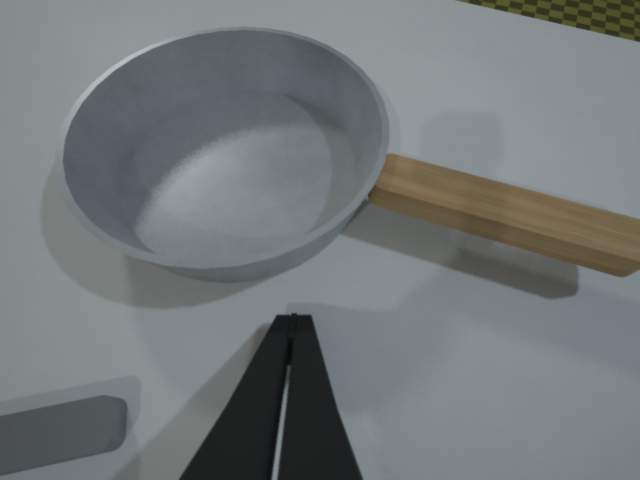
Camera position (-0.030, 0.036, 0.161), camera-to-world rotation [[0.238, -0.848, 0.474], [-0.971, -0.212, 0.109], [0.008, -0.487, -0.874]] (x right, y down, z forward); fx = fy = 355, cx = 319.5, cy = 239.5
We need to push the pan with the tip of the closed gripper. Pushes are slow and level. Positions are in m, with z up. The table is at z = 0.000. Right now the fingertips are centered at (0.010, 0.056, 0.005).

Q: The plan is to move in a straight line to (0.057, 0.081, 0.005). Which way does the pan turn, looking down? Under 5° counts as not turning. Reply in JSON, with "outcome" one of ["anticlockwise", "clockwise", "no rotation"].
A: {"outcome": "no rotation"}

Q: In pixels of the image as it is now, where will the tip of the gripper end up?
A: (272, 225)
